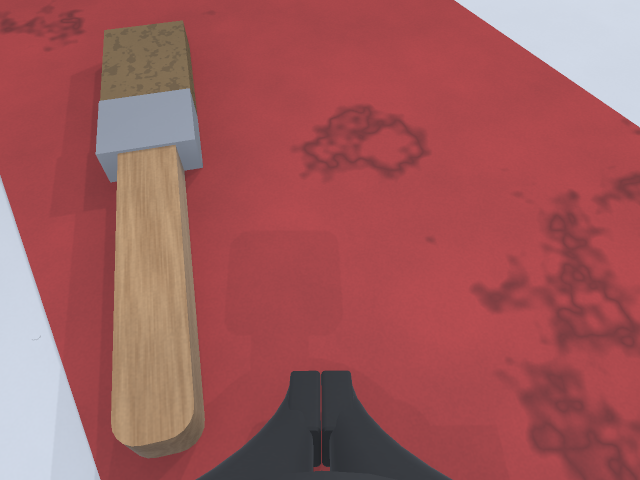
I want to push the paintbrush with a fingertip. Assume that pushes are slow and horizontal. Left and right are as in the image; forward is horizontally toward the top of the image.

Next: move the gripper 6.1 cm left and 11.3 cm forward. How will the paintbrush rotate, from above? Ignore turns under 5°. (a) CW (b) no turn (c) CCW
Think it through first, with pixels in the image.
The push goes from (320, 387) to (157, 88).
In the image, it goes mostly up.
The center of mass is at (152, 164).
The push's line passes right of the center of mass.
Pushing up, right of the center of mass, turns it counterclockwise.
Answer: c

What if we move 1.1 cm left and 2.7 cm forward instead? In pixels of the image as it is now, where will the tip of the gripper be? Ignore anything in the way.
(279, 288)
